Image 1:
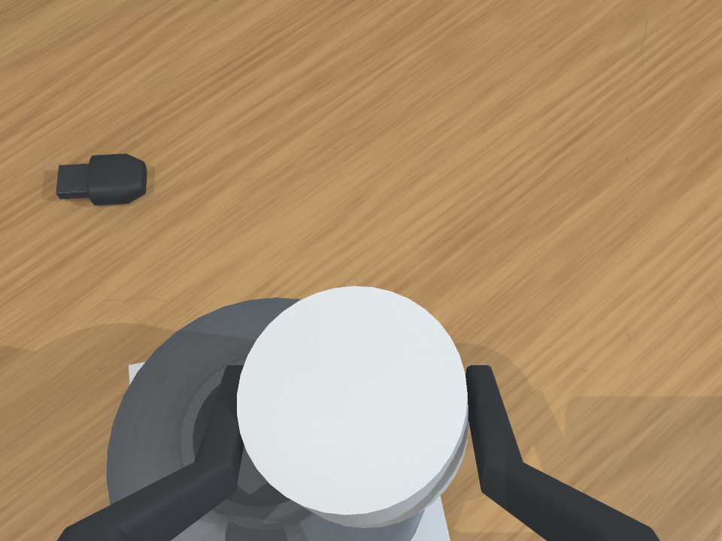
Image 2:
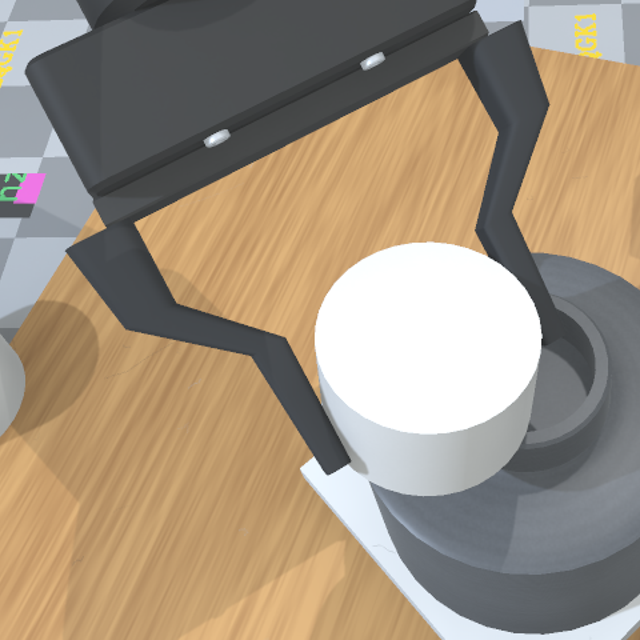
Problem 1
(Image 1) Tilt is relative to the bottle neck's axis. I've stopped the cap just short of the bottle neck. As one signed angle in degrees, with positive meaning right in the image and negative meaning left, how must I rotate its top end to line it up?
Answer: 8°
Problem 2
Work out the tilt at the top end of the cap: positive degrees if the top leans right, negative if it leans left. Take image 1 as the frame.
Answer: -8°
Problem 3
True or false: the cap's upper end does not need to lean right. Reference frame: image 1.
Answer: false
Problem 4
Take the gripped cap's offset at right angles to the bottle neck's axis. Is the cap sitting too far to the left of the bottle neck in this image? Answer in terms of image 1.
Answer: No
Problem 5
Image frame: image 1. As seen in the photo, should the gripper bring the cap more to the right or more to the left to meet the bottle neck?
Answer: It should bring it more to the left.
